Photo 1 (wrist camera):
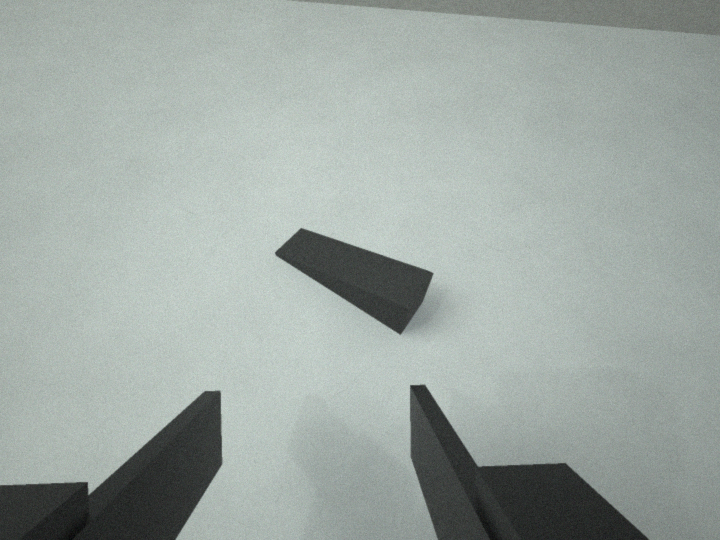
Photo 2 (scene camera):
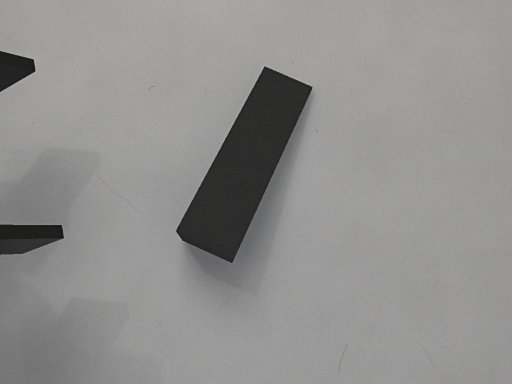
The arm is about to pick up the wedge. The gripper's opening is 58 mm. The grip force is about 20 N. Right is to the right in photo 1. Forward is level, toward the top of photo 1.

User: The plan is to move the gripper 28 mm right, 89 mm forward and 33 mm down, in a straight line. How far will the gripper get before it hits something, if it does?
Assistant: About 62 mm

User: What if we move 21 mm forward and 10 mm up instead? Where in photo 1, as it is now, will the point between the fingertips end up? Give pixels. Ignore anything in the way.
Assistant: [319, 344]

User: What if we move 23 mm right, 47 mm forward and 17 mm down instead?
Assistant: [381, 312]

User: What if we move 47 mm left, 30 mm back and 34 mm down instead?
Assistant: [181, 533]
